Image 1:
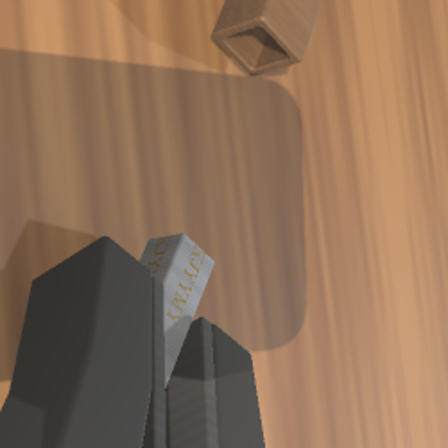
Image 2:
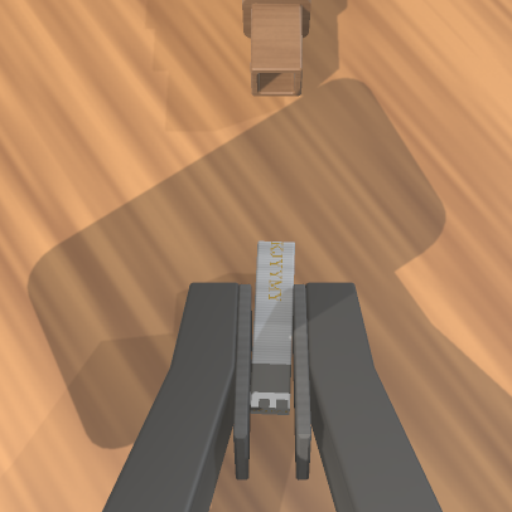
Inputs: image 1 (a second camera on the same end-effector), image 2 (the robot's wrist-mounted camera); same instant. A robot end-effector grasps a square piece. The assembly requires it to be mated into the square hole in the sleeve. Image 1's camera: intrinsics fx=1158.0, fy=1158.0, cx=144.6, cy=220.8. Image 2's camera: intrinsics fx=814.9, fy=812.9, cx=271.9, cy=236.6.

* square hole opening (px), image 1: [256, 49]
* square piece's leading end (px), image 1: [181, 251]
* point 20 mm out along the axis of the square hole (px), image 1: [219, 148]
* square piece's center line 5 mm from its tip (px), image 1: [169, 280]
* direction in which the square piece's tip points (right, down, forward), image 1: [0.35, -0.80, 0.49]
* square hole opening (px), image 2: [276, 83]
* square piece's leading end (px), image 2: [276, 248]
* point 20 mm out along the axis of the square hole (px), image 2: [276, 165]
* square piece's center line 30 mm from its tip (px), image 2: [270, 397]
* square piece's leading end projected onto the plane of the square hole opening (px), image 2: [276, 83]
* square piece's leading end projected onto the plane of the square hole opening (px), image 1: [256, 48]
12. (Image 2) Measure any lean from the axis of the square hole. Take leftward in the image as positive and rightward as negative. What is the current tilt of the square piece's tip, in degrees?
-2°
